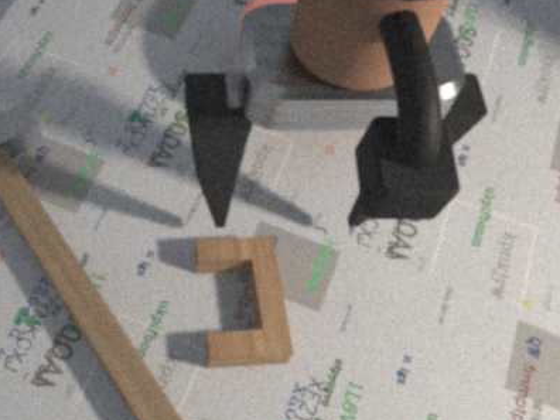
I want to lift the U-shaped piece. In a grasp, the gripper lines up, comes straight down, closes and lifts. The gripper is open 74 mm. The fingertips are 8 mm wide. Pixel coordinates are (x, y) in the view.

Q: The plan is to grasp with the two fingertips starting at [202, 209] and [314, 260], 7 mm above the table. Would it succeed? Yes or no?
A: No
